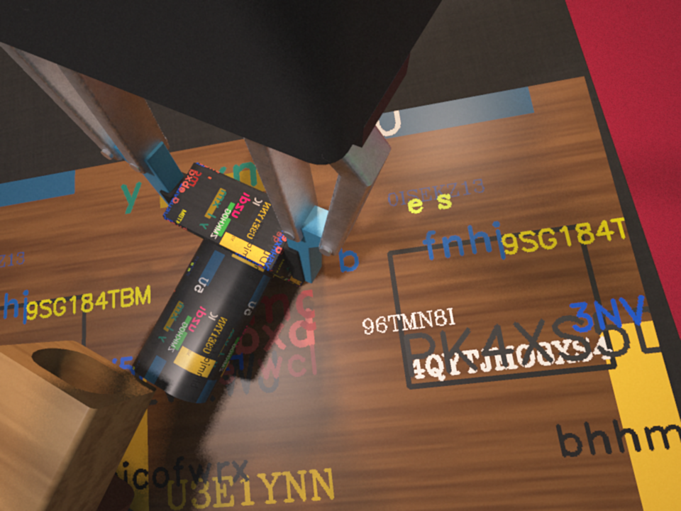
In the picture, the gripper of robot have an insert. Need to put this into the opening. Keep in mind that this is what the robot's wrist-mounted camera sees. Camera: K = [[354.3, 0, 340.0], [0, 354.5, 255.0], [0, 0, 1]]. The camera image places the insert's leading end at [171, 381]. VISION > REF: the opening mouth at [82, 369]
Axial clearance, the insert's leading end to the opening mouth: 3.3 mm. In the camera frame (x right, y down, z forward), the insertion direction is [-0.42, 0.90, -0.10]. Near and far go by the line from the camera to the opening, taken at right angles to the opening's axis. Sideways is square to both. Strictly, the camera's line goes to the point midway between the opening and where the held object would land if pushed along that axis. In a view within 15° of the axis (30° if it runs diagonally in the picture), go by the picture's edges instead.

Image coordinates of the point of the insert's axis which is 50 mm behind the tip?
[222, 288]
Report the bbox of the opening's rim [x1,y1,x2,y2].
[31, 348, 128, 393]
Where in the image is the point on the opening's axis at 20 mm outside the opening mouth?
[104, 326]
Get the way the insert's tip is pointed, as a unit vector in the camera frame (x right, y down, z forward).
[-0.44, 0.89, -0.14]
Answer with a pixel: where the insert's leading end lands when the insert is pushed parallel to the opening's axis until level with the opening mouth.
[168, 387]
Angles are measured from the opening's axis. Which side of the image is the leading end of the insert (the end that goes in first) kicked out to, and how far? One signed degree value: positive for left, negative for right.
2°
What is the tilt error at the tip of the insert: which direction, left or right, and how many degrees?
Left, 2°
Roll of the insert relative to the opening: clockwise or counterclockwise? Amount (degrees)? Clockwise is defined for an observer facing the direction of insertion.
0°
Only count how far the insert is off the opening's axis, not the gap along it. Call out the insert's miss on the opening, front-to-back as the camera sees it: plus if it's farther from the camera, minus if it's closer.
+7.3 mm
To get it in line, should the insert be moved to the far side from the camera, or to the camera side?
To the camera side, 7.3 mm.
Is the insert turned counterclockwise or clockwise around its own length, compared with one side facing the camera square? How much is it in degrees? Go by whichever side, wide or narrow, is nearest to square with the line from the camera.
clockwise, 25°
